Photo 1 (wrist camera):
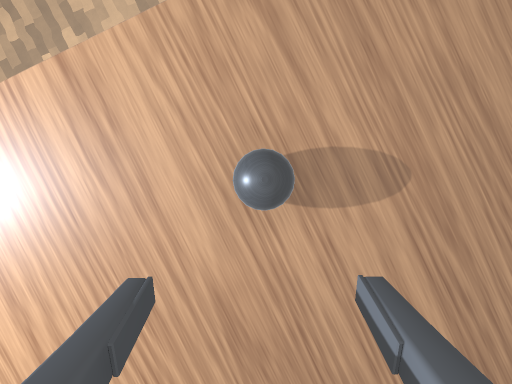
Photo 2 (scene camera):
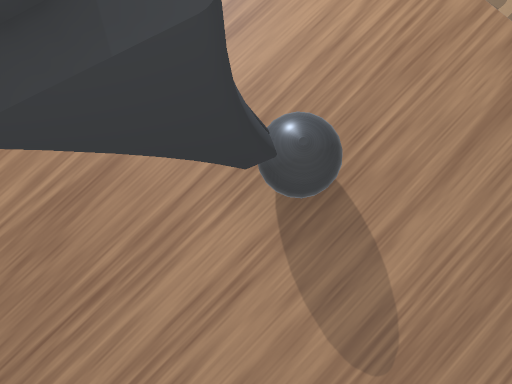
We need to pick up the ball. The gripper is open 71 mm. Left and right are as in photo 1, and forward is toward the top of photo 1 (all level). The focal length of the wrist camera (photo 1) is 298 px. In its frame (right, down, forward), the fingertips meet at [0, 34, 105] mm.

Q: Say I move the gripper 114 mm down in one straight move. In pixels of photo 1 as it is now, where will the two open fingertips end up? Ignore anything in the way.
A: [206, 232] and [303, 232]

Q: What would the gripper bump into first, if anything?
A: Nothing

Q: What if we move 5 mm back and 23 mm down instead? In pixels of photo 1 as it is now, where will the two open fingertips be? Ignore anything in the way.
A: [172, 281] and [337, 280]

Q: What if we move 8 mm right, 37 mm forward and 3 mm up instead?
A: [174, 182] and [384, 181]

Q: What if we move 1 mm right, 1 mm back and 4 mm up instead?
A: [153, 294] and [362, 293]

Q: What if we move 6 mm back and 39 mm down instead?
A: [182, 271] and [329, 270]
